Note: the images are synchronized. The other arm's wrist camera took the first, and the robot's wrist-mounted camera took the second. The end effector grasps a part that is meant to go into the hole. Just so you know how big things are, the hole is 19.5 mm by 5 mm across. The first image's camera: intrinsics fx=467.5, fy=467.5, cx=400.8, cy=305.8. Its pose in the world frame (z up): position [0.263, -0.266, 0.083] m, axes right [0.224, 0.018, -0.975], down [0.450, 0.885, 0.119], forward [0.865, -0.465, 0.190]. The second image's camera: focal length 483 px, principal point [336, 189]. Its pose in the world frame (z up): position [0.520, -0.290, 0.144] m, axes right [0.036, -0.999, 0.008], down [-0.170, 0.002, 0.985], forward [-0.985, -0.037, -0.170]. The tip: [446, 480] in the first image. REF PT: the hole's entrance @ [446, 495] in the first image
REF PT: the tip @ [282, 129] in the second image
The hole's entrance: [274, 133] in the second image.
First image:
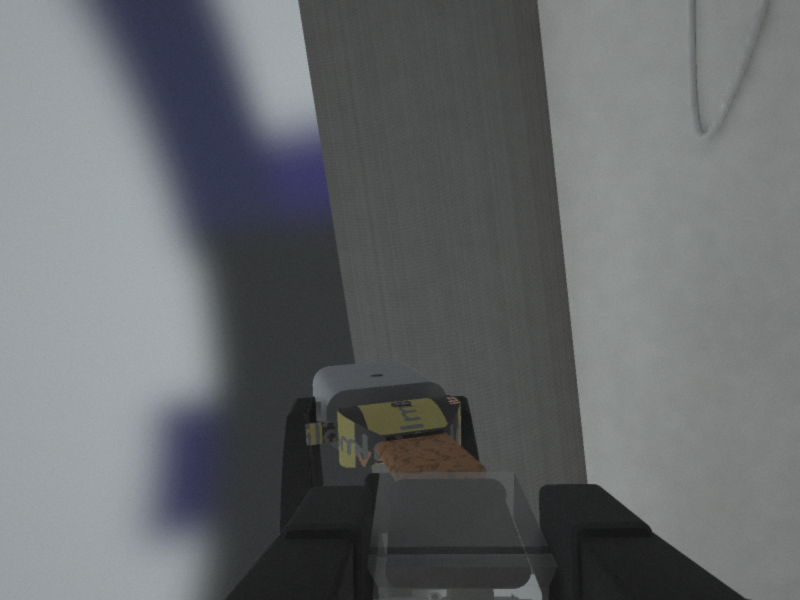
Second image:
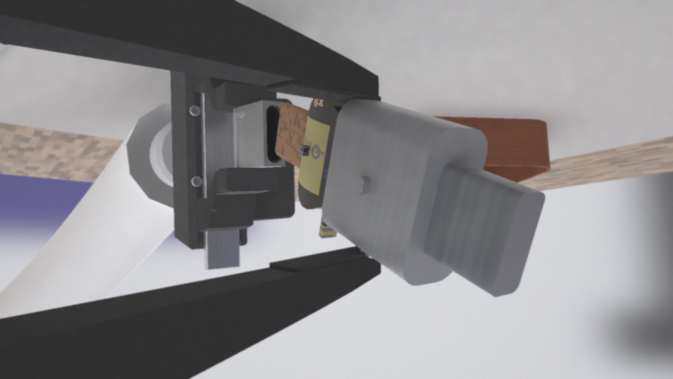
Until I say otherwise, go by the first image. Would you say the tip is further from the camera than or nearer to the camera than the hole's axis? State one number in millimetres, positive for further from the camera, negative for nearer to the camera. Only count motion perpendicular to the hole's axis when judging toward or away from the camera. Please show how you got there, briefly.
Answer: Tip at [446, 480], hole at [446, 495]
Gap along the axis ≈ 10.4 mm
Pushed straight in, it lands at [450, 509]
Its miss has a component of 14.5 px further from the camera
Scale that way ≈ 5.34 px/mm
Offset = 14.5 / 5.34 = 2.7 mm
Answer: 2.7

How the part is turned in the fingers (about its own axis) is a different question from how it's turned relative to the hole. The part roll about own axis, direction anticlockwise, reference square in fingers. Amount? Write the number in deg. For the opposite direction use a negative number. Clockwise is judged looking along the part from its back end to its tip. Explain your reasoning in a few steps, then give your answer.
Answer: Across its tip, its midline runs from [404, 487] to [485, 474]
Square in the fingers, that would run from [404, 487] to [485, 474]
So it's rolled about 0°
Answer: 0

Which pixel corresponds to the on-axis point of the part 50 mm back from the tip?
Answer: [383, 409]

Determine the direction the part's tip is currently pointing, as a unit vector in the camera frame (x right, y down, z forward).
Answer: [0.29, 0.07, -0.95]

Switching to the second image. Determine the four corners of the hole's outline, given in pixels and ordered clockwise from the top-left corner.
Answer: [267, 106], [279, 107], [280, 160], [268, 160]

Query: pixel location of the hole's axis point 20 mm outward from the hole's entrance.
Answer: [304, 129]

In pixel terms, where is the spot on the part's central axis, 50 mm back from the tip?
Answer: [371, 172]

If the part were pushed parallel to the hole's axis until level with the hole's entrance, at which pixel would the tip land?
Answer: [267, 131]

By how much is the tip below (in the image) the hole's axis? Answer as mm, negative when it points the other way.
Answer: -1.1

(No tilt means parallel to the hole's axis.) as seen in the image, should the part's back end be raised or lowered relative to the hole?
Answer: it should be raised.

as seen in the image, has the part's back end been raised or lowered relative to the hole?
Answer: it's been lowered.
